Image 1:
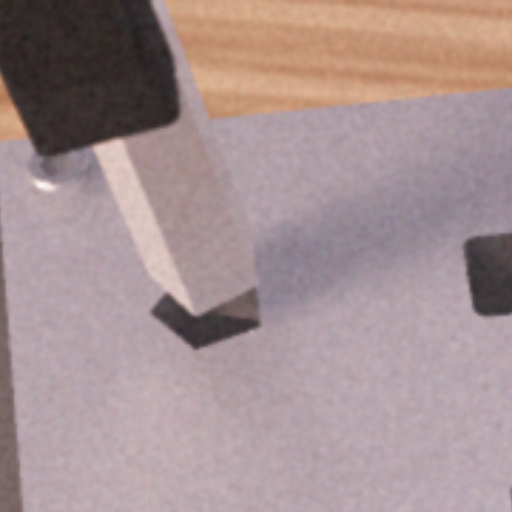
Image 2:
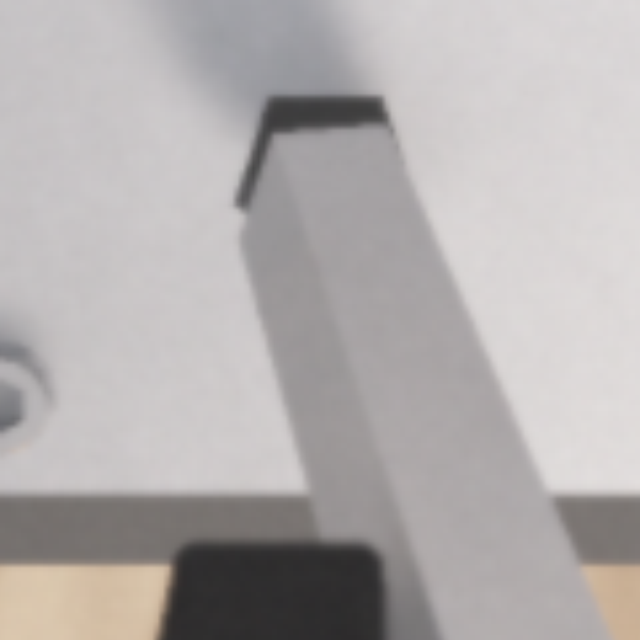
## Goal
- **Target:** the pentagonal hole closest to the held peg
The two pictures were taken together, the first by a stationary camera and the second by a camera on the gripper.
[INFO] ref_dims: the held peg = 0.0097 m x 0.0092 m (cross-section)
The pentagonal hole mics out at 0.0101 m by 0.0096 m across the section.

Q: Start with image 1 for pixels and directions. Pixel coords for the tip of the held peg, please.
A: x=207, y=265
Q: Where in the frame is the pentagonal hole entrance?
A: x=209, y=306
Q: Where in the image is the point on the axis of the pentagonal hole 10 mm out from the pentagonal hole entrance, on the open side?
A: x=198, y=223
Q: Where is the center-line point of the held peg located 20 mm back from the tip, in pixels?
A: x=157, y=141
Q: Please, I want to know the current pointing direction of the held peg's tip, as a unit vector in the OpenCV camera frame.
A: [0.10, 0.31, 0.95]
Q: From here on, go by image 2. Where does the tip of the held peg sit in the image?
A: x=329, y=201
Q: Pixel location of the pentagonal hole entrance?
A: x=325, y=175
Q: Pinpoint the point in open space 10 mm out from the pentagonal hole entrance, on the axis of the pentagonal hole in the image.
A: x=310, y=235
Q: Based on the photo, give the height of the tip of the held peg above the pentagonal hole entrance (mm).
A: 6 mm
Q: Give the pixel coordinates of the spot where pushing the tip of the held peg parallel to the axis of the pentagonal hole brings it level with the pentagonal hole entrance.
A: x=337, y=169
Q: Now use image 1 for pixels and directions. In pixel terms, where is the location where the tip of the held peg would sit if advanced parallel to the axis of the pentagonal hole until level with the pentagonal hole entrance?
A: x=213, y=310
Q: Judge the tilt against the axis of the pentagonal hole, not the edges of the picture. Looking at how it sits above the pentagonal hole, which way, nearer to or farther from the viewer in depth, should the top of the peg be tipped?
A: Away from the viewer
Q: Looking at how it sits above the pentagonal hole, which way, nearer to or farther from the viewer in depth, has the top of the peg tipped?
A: Toward the viewer
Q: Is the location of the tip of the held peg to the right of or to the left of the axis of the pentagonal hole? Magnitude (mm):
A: 0 mm
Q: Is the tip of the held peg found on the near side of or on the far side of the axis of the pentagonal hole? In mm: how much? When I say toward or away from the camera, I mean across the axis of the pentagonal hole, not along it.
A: Near side, 1 mm
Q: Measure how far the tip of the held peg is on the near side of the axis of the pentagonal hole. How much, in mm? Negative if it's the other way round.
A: 1
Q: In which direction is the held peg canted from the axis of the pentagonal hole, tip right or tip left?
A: Right
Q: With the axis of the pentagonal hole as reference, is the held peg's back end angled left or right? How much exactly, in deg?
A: Left, 8°
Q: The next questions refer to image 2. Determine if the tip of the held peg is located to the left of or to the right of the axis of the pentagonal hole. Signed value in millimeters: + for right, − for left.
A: 1
